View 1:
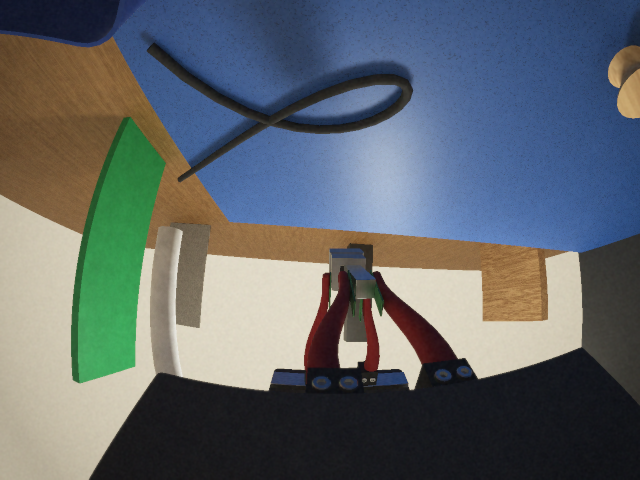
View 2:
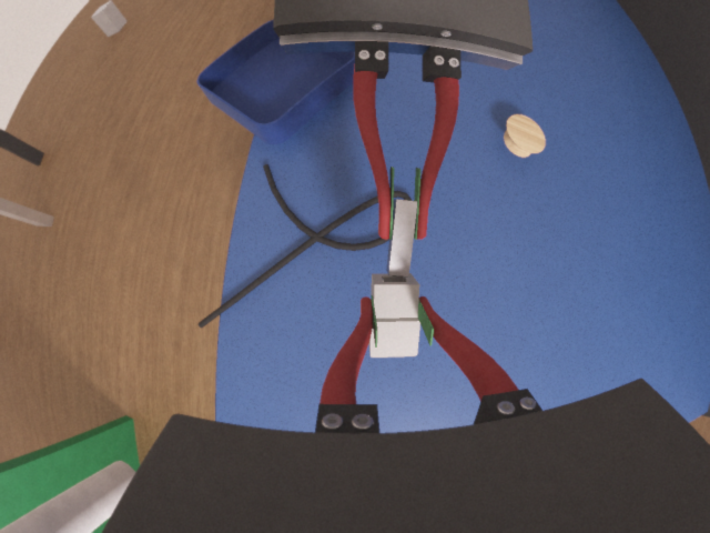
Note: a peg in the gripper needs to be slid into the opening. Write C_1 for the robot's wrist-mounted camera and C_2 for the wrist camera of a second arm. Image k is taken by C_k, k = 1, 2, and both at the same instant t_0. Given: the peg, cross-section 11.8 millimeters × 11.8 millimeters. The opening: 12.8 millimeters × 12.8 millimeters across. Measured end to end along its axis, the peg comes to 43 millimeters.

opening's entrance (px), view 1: [348, 274]
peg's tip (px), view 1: [351, 272]
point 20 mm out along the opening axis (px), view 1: [351, 281]
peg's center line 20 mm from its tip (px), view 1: [357, 279]
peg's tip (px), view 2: [397, 273]
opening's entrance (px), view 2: [394, 278]
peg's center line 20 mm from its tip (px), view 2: [401, 240]
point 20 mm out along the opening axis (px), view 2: [395, 244]
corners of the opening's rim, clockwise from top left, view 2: [382, 276], [403, 275], [406, 281], [384, 281]
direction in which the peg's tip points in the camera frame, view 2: [-0.09, 0.97, 0.22]
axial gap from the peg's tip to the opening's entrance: 2.5 mm
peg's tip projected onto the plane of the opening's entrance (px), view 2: [397, 277]
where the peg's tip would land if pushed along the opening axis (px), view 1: [351, 271]
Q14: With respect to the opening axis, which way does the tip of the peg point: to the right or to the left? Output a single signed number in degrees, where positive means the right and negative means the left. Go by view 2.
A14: -5
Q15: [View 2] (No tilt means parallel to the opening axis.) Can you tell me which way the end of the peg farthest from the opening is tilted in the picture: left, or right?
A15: Right
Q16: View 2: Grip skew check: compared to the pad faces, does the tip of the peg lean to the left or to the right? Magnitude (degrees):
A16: left, 5°
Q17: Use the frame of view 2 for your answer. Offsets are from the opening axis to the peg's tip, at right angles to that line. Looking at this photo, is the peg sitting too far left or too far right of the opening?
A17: It's sitting too far right.
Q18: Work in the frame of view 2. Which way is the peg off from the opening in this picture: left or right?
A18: right
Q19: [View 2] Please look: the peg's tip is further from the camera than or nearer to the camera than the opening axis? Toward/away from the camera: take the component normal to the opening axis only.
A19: further
